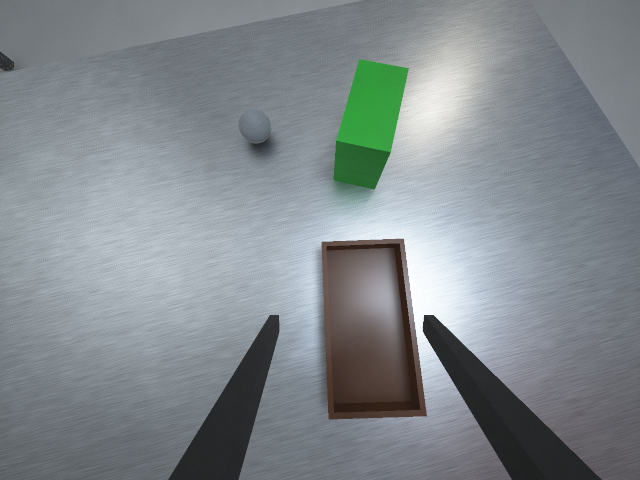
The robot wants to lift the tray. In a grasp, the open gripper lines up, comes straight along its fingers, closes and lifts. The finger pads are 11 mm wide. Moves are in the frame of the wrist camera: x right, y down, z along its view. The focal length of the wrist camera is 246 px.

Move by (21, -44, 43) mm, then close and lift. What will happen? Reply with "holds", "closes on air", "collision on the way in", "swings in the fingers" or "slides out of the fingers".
closes on air

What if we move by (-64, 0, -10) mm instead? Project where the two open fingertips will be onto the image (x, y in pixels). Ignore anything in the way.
(152, 328) and (307, 329)

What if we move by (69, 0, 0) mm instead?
(403, 322) and (548, 322)

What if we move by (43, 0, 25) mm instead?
(350, 309) and (472, 309)

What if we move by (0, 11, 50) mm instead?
(290, 314) and (395, 314)
